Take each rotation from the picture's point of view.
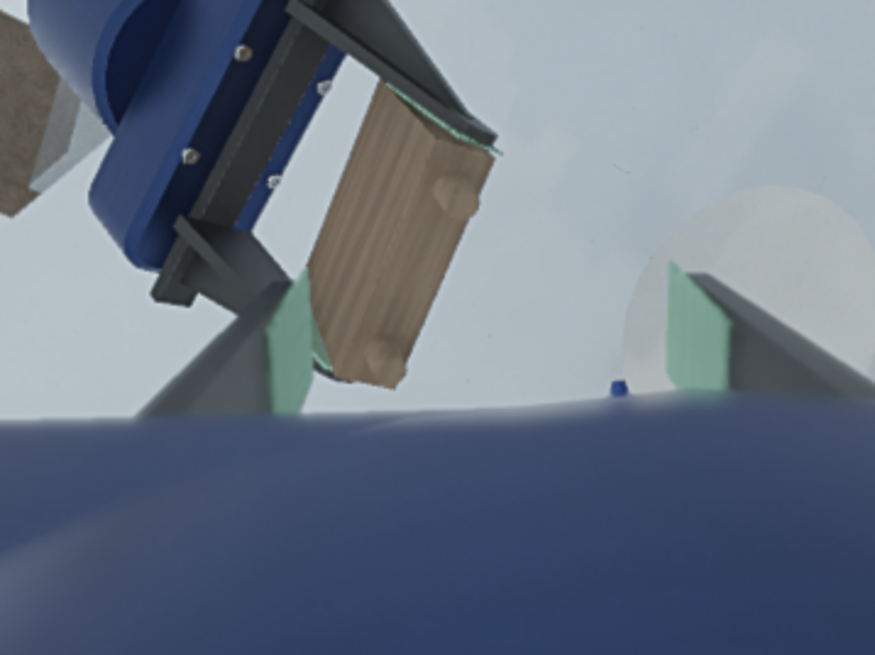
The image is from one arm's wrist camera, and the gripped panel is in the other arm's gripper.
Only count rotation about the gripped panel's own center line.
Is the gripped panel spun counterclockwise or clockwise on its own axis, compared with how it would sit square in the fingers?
counterclockwise
